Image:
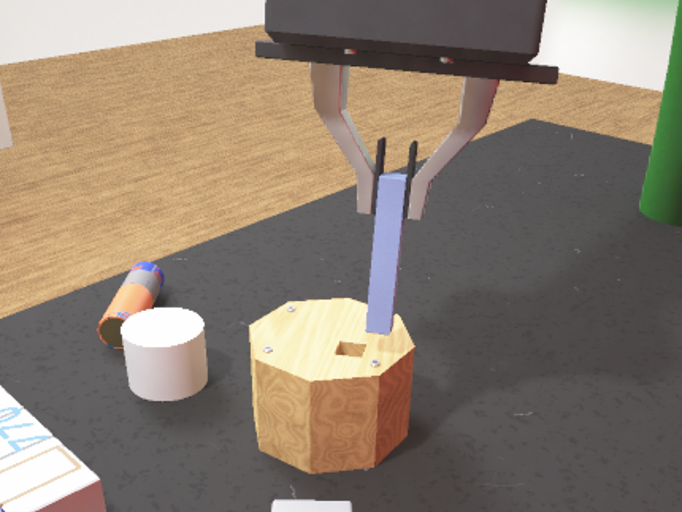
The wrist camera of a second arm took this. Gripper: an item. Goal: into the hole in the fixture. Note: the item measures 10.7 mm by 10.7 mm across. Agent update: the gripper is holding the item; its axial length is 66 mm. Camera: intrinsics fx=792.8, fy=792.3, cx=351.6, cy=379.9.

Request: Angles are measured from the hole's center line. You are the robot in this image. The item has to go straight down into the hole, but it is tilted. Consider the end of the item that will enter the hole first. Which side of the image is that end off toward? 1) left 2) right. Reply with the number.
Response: 1
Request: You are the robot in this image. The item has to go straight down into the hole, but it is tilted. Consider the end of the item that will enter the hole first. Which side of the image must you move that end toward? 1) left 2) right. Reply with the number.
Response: 2
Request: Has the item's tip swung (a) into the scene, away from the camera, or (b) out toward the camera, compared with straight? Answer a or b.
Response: b
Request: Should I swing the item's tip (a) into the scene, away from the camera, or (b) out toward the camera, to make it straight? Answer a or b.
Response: a
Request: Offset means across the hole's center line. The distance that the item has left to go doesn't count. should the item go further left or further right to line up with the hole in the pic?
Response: further left
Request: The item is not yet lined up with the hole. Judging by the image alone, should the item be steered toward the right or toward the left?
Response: Toward the left
